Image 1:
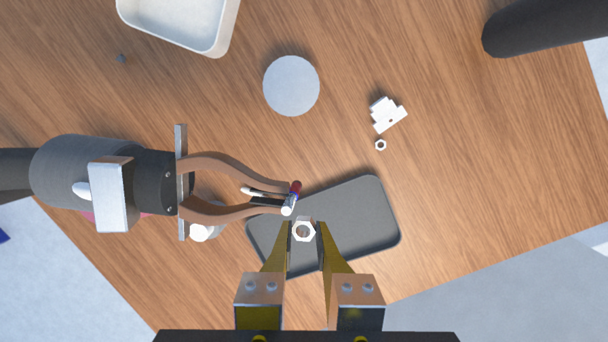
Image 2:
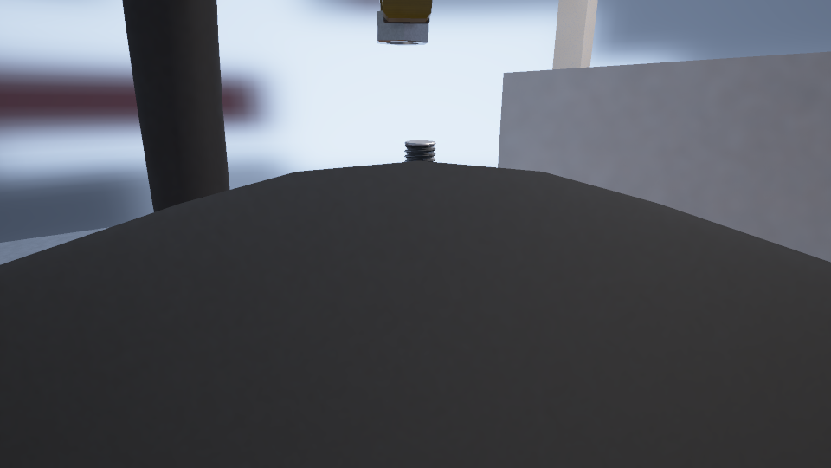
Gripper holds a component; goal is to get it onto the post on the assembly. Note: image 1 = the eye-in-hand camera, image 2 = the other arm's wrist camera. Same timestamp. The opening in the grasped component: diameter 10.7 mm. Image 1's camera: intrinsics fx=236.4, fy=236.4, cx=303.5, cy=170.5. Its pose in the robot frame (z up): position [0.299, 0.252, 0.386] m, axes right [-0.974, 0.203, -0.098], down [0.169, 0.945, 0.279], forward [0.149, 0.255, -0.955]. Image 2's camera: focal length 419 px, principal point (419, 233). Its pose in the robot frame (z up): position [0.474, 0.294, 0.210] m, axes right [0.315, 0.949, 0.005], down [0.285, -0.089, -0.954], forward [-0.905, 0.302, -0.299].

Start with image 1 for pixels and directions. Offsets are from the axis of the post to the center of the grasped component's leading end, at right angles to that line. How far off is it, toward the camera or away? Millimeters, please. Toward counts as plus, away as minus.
+9 mm

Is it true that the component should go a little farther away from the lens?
Yes

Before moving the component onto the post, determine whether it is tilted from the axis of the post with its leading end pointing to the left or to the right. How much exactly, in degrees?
Right, 2°
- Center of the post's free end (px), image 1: (286, 211)
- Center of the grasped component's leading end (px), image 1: (304, 225)
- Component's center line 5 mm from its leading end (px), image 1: (303, 228)
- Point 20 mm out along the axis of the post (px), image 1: (281, 222)
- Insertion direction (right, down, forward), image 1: [0.11, -0.28, 0.95]
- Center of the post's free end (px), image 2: (420, 141)
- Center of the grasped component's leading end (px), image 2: (402, 43)
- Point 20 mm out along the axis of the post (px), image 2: (420, 71)
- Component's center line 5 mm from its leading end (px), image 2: (402, 26)
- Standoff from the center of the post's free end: 29 mm
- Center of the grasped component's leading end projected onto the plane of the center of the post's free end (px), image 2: (402, 135)
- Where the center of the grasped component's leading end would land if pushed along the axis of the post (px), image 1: (308, 208)
